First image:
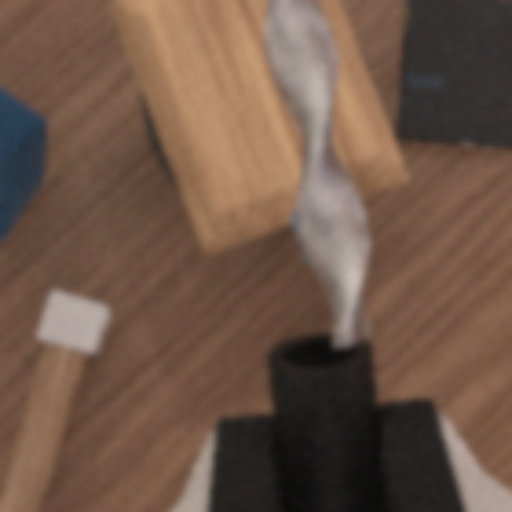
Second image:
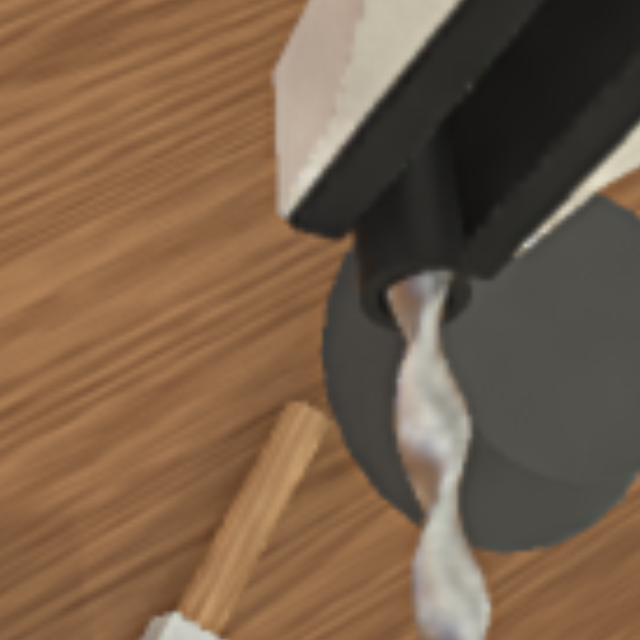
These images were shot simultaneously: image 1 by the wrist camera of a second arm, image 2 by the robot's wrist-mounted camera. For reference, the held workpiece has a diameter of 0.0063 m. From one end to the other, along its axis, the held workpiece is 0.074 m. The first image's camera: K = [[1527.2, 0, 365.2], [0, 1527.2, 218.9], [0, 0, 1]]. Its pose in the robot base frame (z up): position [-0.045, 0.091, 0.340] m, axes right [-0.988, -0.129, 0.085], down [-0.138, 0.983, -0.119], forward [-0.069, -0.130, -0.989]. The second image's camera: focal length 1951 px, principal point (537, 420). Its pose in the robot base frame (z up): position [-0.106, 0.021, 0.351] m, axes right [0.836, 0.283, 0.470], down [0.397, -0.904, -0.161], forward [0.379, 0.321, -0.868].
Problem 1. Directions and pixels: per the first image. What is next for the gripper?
Tilt the held workpiece's back end 5° right and 10° closer to the camera, pivoting on its leading end. Move the held workpiece 3.2 mm left and 5.4 mm farther from the camera. Then slide it straight in.
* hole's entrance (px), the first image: (320, 353)
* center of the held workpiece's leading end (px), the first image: (352, 338)
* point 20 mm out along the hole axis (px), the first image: (301, 150)
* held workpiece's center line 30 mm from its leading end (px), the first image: (293, 10)
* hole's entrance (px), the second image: (416, 297)
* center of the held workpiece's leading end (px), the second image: (418, 283)
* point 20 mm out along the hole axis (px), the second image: (439, 483)
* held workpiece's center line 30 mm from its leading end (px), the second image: (451, 614)
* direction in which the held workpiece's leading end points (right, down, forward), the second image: [-0.11, -0.92, 0.38]
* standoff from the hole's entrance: 3.4 mm
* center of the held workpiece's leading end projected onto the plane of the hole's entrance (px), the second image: (414, 253)
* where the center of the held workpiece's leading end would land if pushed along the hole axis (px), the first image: (355, 372)
